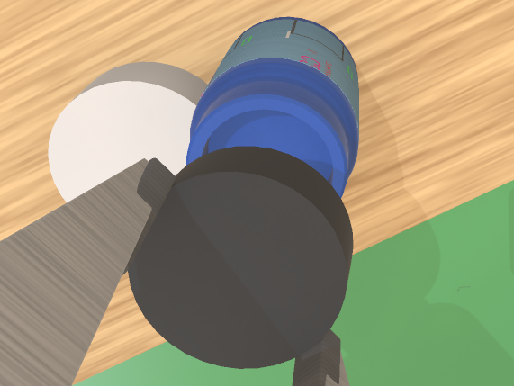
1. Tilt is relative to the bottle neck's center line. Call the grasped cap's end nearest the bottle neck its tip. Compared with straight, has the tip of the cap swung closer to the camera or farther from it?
farther
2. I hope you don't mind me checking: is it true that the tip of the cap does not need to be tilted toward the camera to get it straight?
No
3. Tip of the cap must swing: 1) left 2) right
1
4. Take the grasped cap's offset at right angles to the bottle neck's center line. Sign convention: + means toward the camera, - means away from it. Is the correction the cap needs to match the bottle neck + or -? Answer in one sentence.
The correction is +.
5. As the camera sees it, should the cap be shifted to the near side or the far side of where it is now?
the near side
